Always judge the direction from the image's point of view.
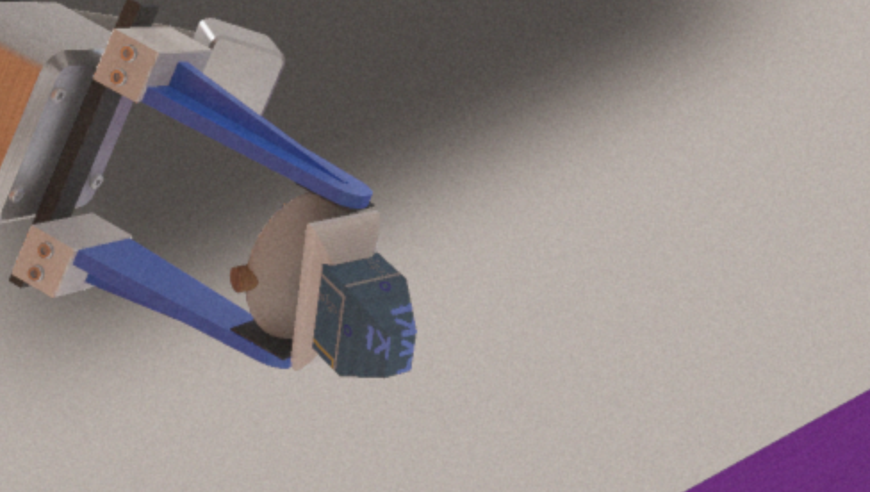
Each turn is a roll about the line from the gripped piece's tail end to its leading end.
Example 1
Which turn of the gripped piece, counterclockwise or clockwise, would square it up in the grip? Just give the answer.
clockwise

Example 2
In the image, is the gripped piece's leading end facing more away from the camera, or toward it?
toward

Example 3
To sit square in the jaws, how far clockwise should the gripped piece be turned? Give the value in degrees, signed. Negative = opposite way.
19
